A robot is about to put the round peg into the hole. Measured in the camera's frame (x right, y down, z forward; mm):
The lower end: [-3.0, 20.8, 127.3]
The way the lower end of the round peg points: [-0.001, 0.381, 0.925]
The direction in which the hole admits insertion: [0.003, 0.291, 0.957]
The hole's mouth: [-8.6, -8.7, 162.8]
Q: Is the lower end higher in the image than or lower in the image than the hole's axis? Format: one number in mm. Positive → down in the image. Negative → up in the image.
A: 38.6
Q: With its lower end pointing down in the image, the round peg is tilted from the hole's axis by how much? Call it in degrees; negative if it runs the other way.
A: 5
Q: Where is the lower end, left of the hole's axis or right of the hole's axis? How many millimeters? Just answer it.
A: 5.7 mm right
